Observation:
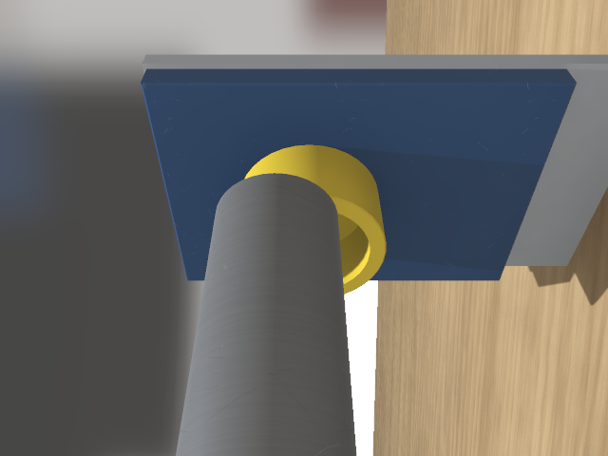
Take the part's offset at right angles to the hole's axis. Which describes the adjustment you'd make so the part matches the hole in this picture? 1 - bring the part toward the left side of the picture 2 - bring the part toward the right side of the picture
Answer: 2
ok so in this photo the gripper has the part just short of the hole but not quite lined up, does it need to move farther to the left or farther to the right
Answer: farther to the right
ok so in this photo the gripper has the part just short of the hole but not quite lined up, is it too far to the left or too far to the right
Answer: too far to the left
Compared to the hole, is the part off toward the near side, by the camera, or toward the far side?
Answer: Toward the near side, 22.1 mm.
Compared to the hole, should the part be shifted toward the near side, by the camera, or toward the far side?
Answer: Toward the far side, 22.1 mm.
